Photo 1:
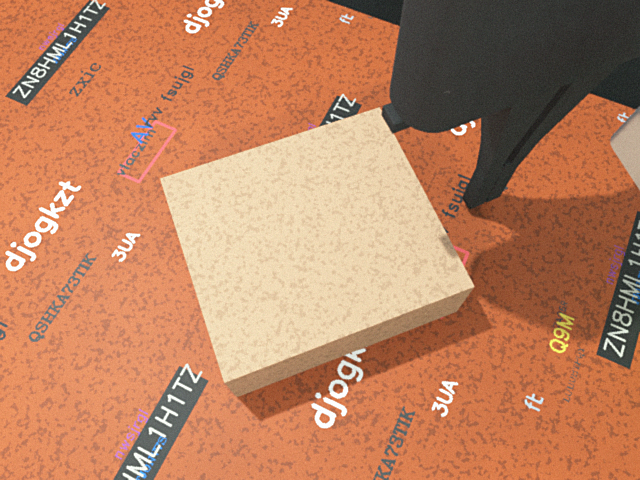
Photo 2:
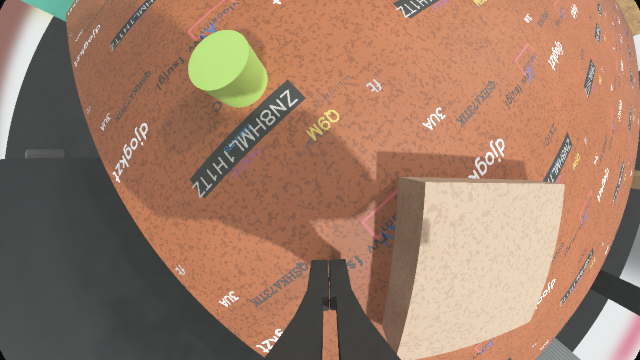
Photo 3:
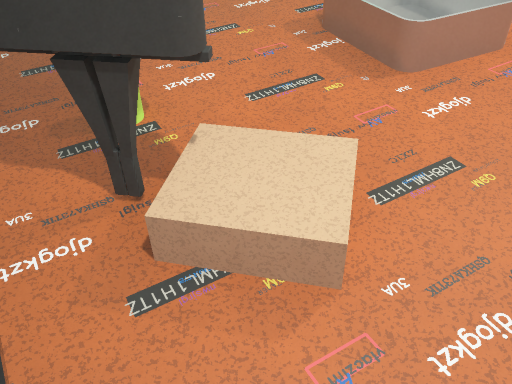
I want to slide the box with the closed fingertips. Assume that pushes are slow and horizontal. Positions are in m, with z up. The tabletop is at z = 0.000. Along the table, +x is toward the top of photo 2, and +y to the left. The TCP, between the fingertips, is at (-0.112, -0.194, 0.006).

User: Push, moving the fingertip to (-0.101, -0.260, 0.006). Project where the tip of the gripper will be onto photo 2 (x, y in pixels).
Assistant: (442, 241)

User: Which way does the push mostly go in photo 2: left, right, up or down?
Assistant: right

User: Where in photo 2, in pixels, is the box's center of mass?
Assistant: (483, 264)

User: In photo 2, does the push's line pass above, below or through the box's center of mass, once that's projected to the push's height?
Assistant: Above it

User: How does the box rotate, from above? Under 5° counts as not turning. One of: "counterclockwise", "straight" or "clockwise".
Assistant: clockwise
